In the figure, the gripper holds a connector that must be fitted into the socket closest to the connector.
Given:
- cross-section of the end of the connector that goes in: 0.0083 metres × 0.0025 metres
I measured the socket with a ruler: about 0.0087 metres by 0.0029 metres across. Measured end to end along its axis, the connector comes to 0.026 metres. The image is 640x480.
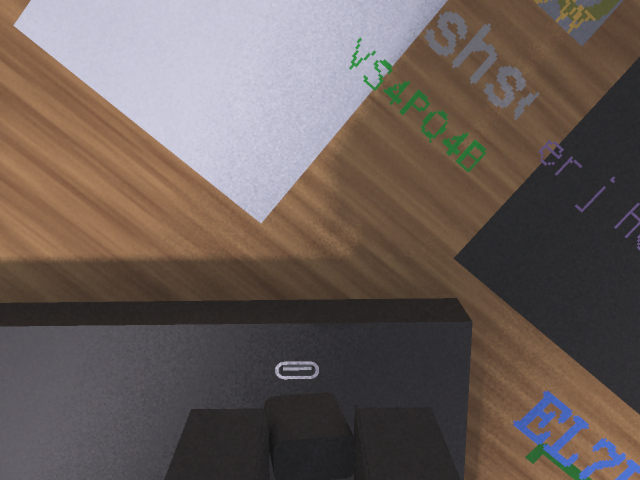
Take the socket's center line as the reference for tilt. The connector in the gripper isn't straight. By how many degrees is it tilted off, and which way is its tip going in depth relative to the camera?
5.7°, tip away from the camera
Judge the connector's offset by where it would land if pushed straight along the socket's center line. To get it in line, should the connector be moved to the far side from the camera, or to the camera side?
To the far side from the camera, 0.9 mm.
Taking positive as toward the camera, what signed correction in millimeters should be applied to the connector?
-0.9 mm
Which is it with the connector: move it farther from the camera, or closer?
Move it farther from the camera, 0.9 mm.
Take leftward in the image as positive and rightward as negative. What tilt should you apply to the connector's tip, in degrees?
-8.2°
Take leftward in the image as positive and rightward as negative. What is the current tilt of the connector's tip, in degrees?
8.2°
